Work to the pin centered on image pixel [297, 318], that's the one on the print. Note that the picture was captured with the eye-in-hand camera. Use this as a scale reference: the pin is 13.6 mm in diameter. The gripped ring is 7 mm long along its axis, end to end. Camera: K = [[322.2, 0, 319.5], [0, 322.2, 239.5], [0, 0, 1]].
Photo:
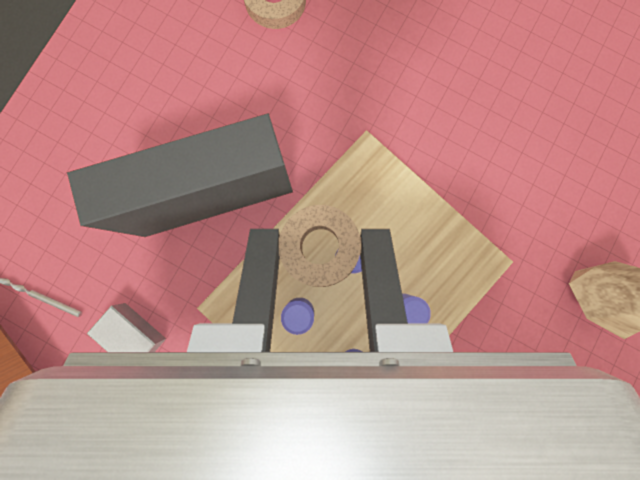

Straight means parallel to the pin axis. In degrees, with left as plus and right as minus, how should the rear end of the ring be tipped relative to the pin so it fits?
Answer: -5°
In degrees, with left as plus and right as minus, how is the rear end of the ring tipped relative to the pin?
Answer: +5°
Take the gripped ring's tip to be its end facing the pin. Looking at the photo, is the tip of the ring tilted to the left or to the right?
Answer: To the right.
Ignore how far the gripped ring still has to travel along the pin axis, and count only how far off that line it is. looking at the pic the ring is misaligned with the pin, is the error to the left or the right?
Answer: to the right
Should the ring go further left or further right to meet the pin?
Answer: left
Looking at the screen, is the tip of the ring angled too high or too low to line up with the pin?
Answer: Too low
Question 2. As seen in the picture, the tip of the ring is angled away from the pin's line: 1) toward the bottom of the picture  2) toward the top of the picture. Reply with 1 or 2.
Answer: 1
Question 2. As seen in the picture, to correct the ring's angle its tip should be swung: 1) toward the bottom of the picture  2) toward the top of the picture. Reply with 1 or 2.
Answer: 2
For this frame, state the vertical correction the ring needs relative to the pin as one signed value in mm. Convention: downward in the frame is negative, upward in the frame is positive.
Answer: -28.3 mm
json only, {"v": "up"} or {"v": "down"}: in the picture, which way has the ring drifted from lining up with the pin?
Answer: {"v": "up"}
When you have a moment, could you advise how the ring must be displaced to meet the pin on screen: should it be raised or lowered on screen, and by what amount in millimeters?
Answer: Lowered, 28.3 mm
